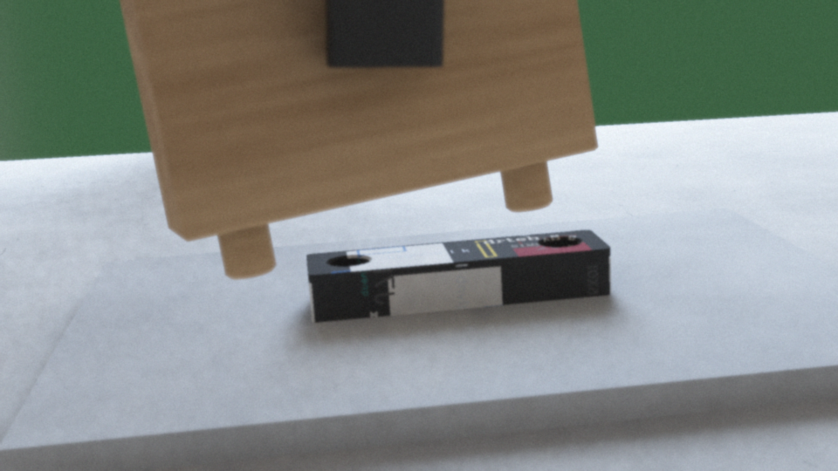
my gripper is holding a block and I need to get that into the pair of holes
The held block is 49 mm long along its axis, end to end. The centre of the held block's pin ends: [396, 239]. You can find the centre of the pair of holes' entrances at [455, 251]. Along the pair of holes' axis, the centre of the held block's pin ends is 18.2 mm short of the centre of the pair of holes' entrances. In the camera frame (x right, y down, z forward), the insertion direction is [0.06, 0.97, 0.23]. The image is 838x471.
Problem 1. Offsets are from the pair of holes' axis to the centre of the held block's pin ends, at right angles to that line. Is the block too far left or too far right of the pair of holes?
left

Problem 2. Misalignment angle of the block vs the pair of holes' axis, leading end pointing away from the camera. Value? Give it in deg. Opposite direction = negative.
-3

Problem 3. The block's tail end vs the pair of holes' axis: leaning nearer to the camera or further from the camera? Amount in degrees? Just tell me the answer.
Further, 3°

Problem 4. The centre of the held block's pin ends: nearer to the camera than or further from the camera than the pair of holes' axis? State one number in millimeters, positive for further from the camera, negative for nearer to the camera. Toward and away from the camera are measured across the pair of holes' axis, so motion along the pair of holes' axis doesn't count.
-62.3

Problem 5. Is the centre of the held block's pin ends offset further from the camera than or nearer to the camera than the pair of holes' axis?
Nearer

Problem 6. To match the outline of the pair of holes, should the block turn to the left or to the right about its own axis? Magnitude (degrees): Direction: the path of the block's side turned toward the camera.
Left, 14°

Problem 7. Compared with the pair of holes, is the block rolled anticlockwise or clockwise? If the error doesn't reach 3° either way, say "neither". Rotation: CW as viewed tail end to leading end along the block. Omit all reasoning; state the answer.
Anticlockwise

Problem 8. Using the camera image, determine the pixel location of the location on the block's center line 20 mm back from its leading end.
[370, 96]

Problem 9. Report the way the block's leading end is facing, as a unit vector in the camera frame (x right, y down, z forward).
[0.17, 0.97, 0.18]

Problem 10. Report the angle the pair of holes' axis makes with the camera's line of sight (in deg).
76°

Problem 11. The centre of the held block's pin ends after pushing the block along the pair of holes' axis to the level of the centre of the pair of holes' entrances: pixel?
[404, 363]

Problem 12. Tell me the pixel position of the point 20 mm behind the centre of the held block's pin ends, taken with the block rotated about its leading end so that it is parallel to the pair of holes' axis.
[386, 95]
